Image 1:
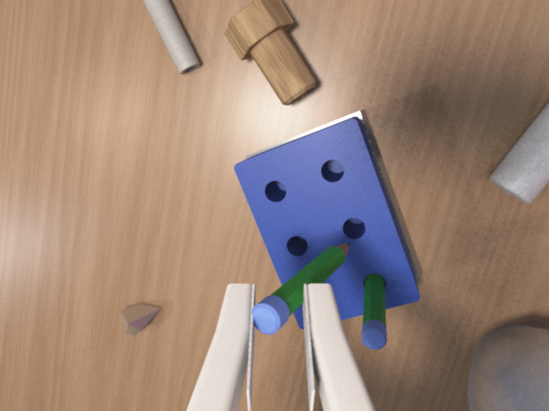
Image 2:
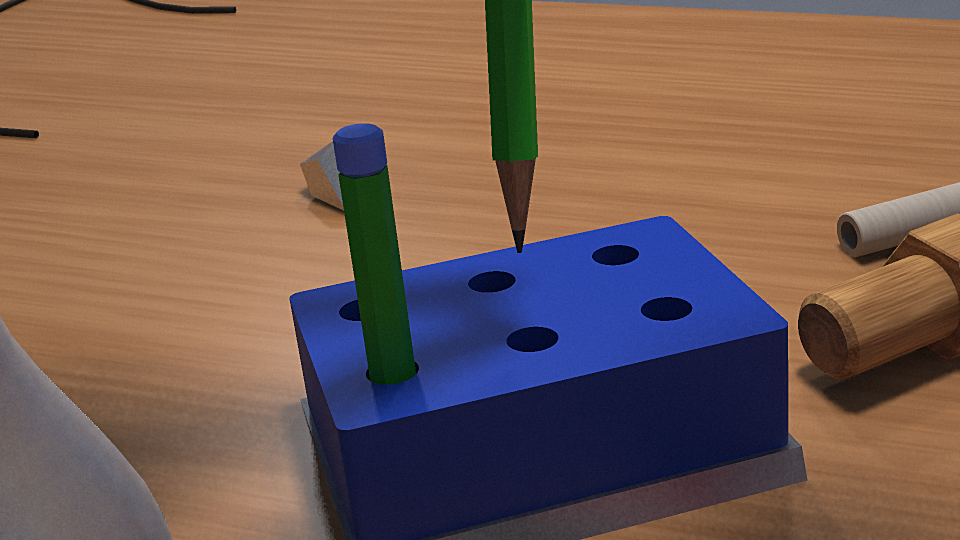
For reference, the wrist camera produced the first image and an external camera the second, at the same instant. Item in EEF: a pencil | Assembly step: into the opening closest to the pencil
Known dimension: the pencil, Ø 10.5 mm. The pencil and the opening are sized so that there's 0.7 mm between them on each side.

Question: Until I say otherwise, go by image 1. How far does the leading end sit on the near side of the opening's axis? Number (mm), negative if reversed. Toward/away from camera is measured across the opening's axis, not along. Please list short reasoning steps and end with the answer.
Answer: Image 1: leading end at (349, 243), opening at (354, 228)
Image 2: leading end at (519, 252), opening at (532, 339)
Let g be the gap along the axis, d the offset away from image 1's camera, and s the offset to the right in image 1
s ≈ -1.0 mm
In image 1 it looks 7.6 mm out along the axis: 0.3 g + 0.96 d + 0.01 s = 7.6
In image 2 it looks 19.5 mm out along the axis: 0.88 g + 0.11 d - 0.46 s = 19.5
Solving: g = 21.5 mm, d = 1.2 mm
So: -1.2

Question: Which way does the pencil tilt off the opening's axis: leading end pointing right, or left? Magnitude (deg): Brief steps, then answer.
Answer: Leading end at (349, 243)
50 mm back along its center line: (309, 279)
If it were straight, that would be at (341, 286)
The difference has a component of 33.0 px left
At about 2.65 px/mm, that's 33.0 / 2.65 = 12.5 mm
Its back end leans asin(12.5 / 50) = 14° that way, so its leading end points right
So: right, 14°
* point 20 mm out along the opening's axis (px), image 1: (352, 240)
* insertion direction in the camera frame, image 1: [0.22, -0.24, 0.94]
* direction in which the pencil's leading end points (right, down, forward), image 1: [0.46, -0.20, 0.86]
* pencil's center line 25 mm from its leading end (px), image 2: (514, 140)
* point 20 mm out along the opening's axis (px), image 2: (525, 260)
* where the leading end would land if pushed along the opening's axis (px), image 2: (527, 337)
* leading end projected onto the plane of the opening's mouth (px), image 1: (351, 230)
